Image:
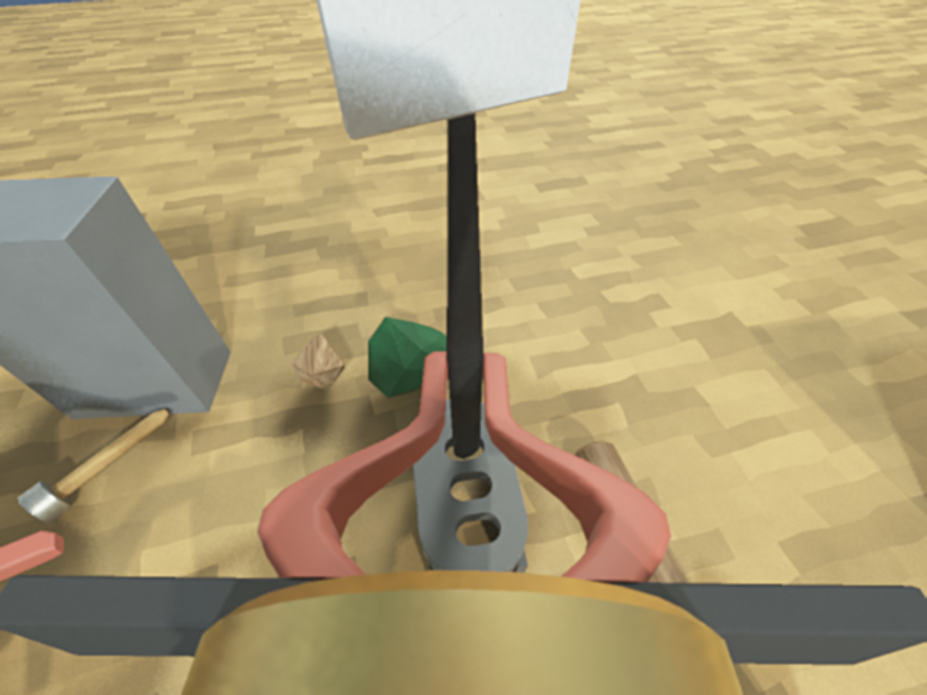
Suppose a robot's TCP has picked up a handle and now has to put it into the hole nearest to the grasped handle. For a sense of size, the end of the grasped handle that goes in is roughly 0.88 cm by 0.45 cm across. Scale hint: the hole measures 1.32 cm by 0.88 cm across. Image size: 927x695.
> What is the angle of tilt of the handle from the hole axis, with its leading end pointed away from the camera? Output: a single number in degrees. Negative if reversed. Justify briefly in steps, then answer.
If it were straight, the handle would be seen about 26° from end-on
It's seen about 24° from end-on
Its rear end leans 26 - 24 = 2° closer to the camera, so its leading end points farther from the camera
Answer: 2

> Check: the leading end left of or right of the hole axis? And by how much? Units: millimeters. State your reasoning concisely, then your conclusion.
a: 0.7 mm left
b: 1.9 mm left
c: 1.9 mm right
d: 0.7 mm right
Leading end at [466, 453], hole at [464, 447]
Gap along the axis ≈ 0.6 mm
Pushed straight in, it lands at [466, 454]
Its miss has a component of 2.3 px right
Scale that way ≈ 3.09 px/mm
Offset = 2.3 / 3.09 = 0.7 mm
Answer: d

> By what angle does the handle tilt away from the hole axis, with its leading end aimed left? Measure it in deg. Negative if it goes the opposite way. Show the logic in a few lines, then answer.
Leading end at [466, 453]
50 mm back along its center line: [465, 363]
If it were straight, that would be at [467, 356]
The difference has a component of 1.8 px left
At about 4.31 px/mm, that's 1.8 / 4.31 = 0.4 mm
Its rear end leans asin(0.4 / 50) = 0° that way
Answer: 0

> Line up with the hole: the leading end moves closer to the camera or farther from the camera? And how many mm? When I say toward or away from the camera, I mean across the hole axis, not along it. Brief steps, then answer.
Leading end at [466, 453], hole at [464, 447]
Gap along the axis ≈ 0.6 mm
Pushed straight in, it lands at [466, 454]
Its miss has a component of 7.5 px closer to the camera
Scale that way ≈ 2.83 px/mm
Offset = 7.5 / 2.83 = 2.7 mm
Answer: 2.7 mm farther

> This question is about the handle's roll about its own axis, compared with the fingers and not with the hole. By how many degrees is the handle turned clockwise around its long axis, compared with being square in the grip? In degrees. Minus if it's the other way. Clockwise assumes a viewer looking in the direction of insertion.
-25

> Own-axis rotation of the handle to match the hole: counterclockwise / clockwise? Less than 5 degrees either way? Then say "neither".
clockwise

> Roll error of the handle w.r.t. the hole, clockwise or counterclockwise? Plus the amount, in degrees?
16 degrees counterclockwise
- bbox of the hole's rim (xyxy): [444, 434, 484, 460]
